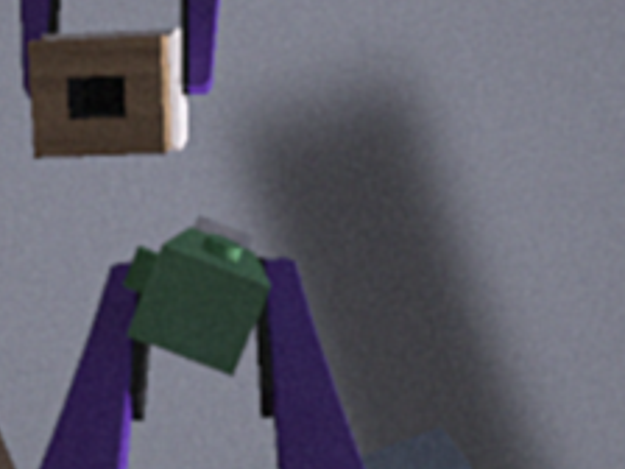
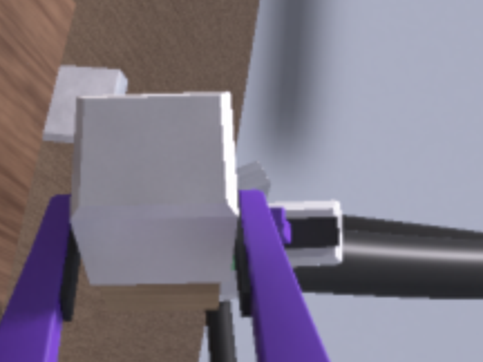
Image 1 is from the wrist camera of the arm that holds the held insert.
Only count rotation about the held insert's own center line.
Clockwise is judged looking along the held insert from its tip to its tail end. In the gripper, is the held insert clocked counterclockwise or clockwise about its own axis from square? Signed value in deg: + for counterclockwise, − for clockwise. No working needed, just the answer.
23
